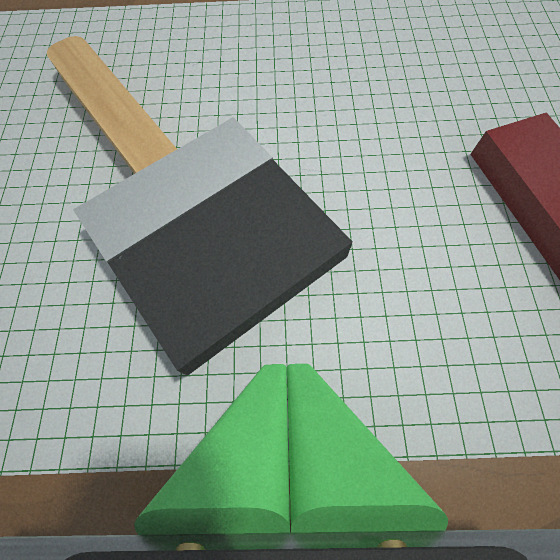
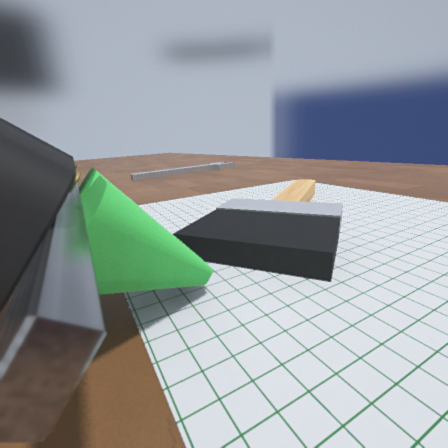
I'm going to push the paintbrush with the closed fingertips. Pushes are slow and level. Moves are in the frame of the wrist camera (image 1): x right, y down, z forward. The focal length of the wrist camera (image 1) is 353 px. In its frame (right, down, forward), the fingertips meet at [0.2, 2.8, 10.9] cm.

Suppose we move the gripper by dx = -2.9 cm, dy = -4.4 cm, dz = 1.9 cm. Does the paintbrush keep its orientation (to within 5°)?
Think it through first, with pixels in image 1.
The push goes from [286, 370] to [205, 235].
In image 1, it goes mostly up.
The center of mass is at [177, 190].
The push's line passes through the center of mass.
Pushing up, through the center of mass, slides it with almost no turn.
Answer: Yes
